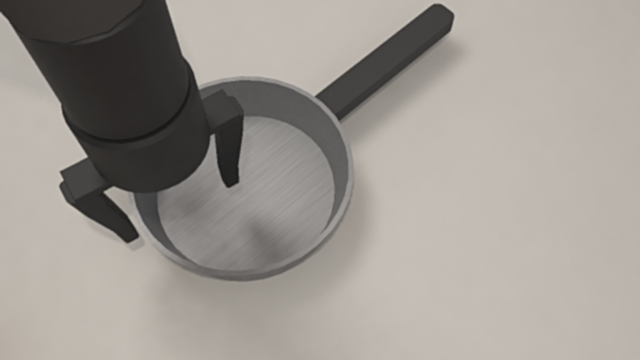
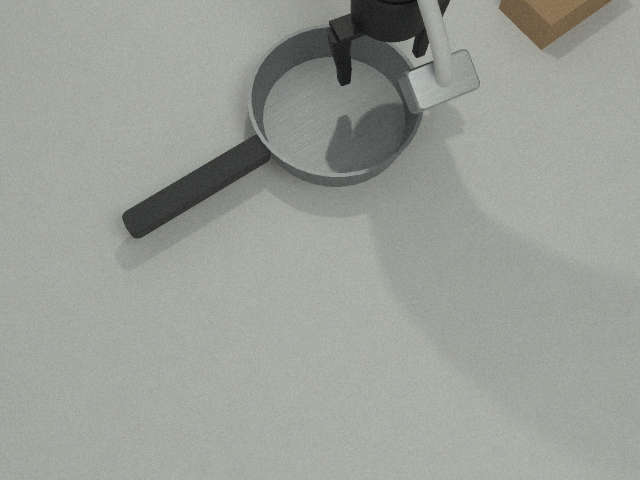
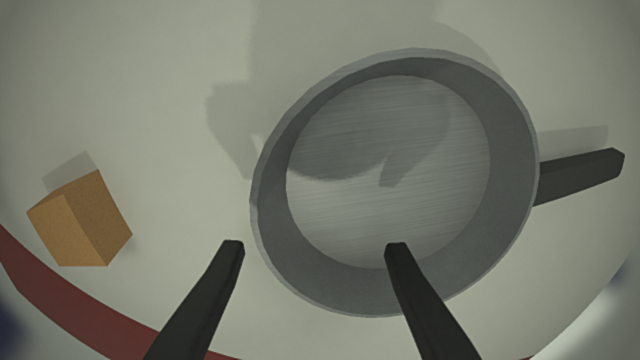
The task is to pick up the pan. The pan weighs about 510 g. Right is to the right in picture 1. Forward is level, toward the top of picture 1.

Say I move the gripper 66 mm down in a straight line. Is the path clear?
No
